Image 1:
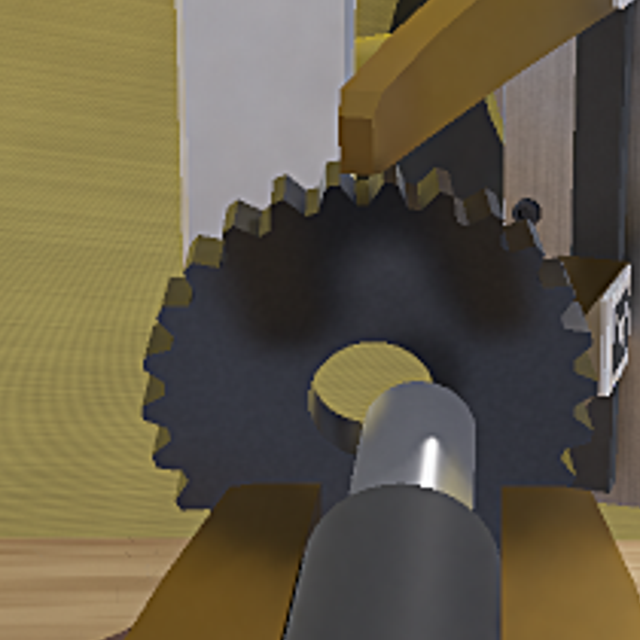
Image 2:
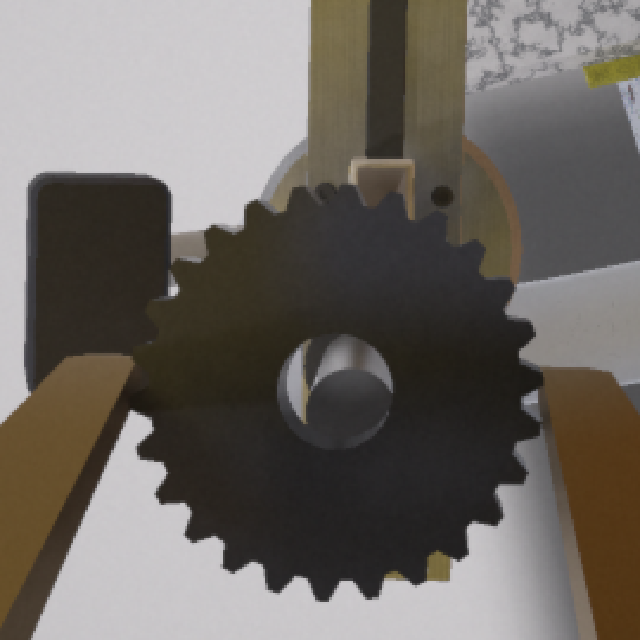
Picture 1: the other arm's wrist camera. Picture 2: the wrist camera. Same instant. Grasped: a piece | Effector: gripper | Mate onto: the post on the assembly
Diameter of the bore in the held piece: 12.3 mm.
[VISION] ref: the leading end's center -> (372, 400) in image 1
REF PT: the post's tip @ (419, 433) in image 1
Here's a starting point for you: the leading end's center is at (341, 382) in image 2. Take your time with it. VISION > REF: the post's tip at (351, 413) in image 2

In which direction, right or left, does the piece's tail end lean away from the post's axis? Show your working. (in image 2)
Leading end at (341, 382)
10 mm back along its center line: (333, 393)
If it were straight, that would be at (335, 403)
The difference has a component of 2.6 px left
At about 9.53 px/mm, that's 2.6 / 9.53 = 0.3 mm
Its tail end leans asin(0.3 / 10) = 2° that way, so its leading end points right
So: left

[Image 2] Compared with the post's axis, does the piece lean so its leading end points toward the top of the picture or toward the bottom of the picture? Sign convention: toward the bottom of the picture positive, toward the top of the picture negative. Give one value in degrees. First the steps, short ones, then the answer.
Leading end at (341, 382)
10 mm back along its center line: (333, 393)
If it were straight, that would be at (335, 403)
The difference has a component of 9.3 px toward the top of the picture
At about 9.42 px/mm, that's 9.3 / 9.42 = 1.0 mm
Its tail end leans asin(1.0 / 10) = 6° that way, so its leading end points toward the bottom of the picture
So: 6

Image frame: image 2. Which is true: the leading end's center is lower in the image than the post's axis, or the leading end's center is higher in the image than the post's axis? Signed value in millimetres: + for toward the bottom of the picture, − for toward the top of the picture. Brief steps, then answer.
Leading end at (341, 382), post at (351, 413)
Gap along the axis ≈ 5.5 mm
Pushed straight on, it lands at (343, 372)
Its miss has a component of 40.7 px toward the top of the picture
Scale that way ≈ 8.42 px/mm
Offset = 40.7 / 8.42 = 4.8 mm
So: -4.8
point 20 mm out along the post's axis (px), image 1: (428, 354)
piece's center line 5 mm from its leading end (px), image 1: (371, 379)
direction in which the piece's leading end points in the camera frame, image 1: [0.09, 0.35, -0.93]
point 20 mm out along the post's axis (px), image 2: (341, 460)
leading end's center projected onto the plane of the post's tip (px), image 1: (368, 423)
